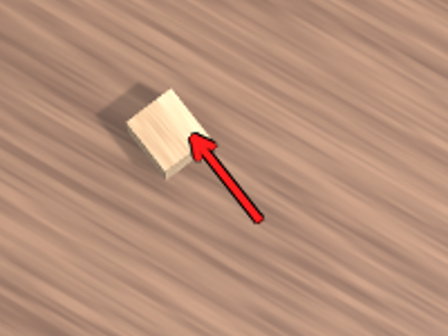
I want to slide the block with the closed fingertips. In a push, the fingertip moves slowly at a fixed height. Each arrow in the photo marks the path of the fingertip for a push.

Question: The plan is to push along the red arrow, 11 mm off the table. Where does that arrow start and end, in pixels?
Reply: From (258, 219) to (194, 137)

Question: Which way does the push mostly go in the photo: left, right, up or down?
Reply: up

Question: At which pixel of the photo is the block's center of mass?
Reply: (168, 134)

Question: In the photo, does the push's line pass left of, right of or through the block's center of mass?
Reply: Right of it

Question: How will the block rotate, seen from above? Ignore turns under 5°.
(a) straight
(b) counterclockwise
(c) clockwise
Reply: b
